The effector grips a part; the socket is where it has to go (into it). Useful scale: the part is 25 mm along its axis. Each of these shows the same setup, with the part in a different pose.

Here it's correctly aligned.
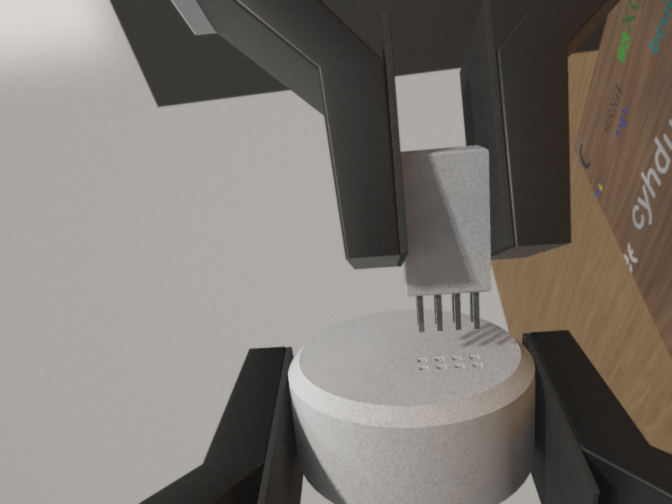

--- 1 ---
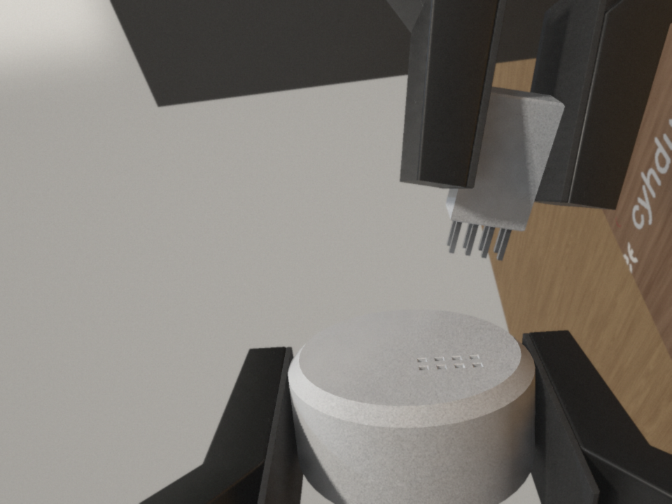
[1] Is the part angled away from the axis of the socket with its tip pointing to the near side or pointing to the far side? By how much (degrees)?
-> far side, 10 deg
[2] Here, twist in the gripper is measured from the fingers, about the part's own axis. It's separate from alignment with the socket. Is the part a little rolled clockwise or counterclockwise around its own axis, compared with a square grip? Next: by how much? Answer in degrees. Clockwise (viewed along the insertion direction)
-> 0 deg
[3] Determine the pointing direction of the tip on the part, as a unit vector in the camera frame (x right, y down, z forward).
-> [-0.14, 0.88, 0.45]

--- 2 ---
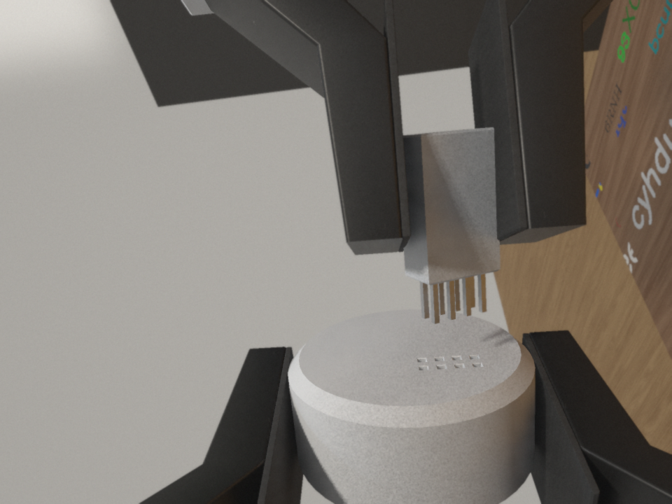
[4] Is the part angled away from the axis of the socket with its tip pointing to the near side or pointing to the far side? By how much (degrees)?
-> near side, 3 deg
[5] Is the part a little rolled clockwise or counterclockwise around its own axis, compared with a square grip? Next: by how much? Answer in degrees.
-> counterclockwise, 26 deg
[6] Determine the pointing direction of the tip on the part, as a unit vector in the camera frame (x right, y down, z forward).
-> [0.09, 0.97, 0.21]

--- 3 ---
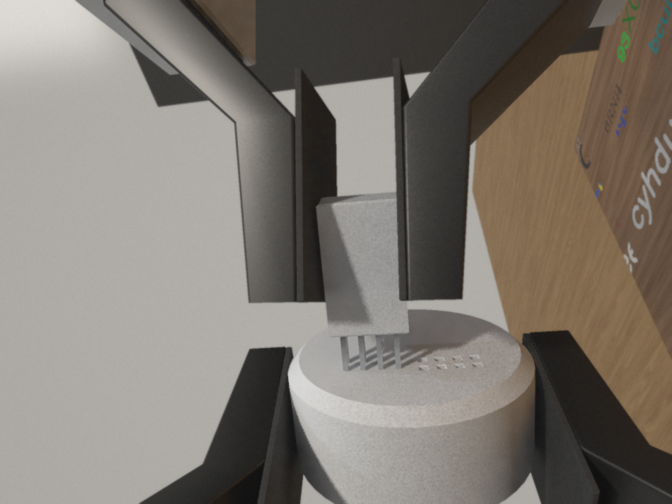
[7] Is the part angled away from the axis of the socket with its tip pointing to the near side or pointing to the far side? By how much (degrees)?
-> 0 deg
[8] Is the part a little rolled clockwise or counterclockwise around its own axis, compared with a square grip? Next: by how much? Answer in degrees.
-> counterclockwise, 7 deg
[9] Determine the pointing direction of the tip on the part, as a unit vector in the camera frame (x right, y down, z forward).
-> [0.09, 0.96, 0.25]

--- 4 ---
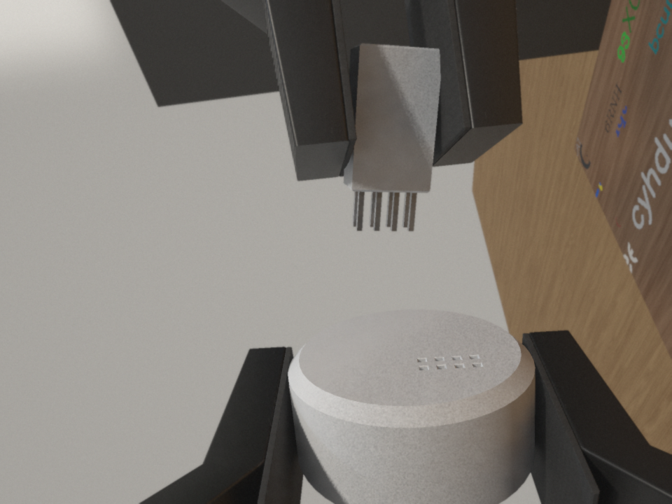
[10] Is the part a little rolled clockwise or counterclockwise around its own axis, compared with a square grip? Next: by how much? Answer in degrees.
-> counterclockwise, 5 deg
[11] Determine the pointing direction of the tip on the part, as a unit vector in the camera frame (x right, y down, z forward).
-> [-0.05, 0.96, 0.26]

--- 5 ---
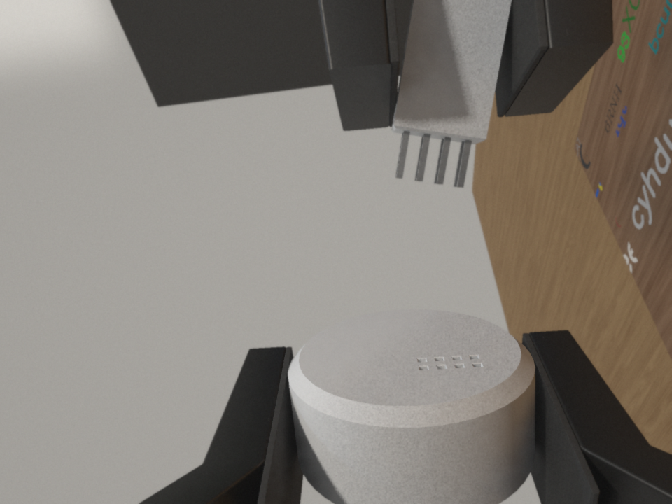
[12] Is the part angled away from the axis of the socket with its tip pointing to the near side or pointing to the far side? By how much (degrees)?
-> near side, 9 deg
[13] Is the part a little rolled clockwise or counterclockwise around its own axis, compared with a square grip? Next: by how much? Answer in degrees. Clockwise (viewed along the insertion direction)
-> counterclockwise, 1 deg
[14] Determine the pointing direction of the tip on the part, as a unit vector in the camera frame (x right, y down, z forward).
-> [-0.15, 0.98, 0.13]

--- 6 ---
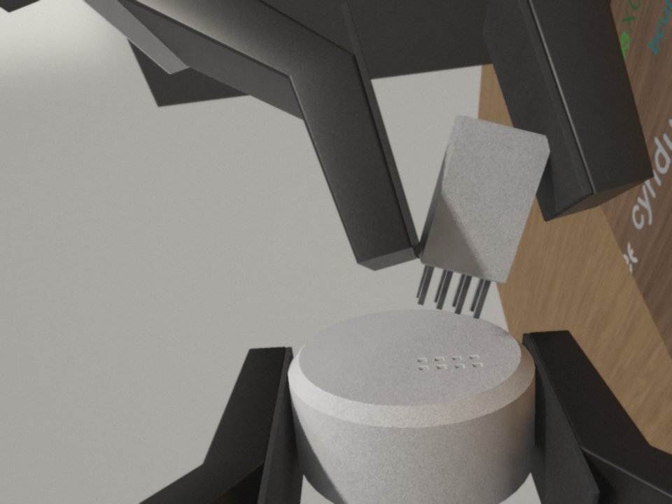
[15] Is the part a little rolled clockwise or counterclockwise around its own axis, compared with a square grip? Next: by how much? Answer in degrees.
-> 0 deg
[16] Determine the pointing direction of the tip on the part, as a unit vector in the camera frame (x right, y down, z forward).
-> [-0.23, 0.94, 0.26]

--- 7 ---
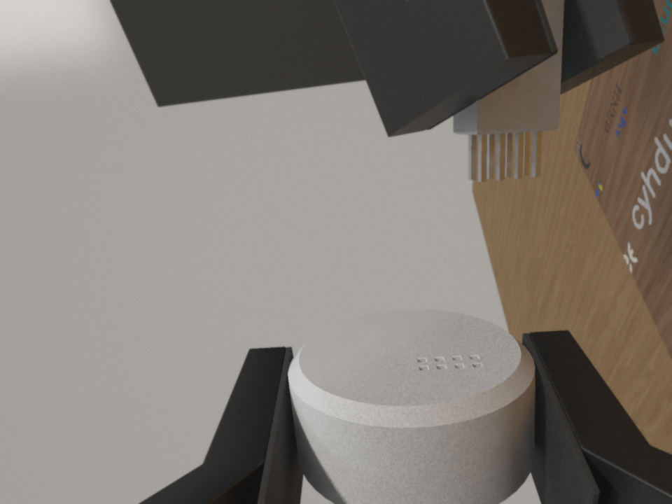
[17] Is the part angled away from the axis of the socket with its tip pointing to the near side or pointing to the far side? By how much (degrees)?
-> near side, 2 deg
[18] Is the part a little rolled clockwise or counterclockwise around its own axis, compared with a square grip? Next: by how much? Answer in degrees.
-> clockwise, 18 deg
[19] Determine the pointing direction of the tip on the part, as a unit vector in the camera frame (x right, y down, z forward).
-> [0.05, 0.97, 0.23]
